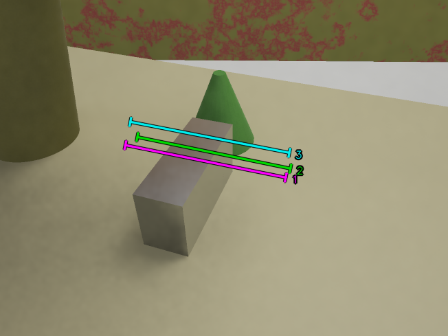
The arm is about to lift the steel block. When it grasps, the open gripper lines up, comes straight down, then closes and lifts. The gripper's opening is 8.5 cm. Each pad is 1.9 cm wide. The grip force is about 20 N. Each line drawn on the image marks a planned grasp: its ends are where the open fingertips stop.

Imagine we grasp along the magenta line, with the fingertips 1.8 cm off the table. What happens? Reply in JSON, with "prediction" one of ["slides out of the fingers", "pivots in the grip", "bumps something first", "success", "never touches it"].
{"prediction": "success"}
